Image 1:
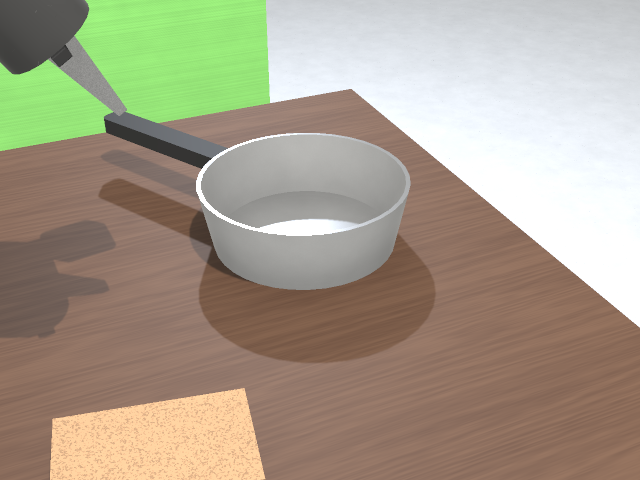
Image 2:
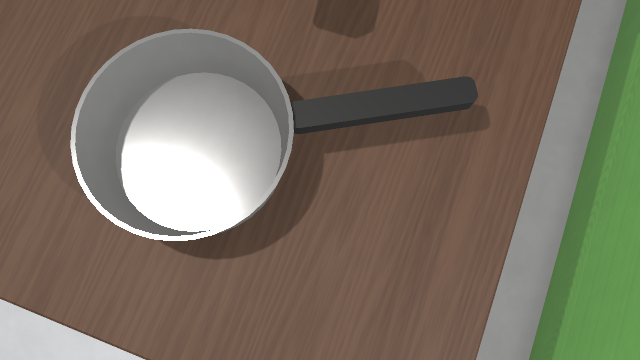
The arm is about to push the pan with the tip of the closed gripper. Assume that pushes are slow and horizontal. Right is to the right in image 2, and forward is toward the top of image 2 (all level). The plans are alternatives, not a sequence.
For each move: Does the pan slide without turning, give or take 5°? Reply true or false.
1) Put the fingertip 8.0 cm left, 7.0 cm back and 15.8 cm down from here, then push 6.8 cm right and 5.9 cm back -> true
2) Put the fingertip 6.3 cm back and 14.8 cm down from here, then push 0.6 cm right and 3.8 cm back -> true
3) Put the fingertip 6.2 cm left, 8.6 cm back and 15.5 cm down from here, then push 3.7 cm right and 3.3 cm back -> true
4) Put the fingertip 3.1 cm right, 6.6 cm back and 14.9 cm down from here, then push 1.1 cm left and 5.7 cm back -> true
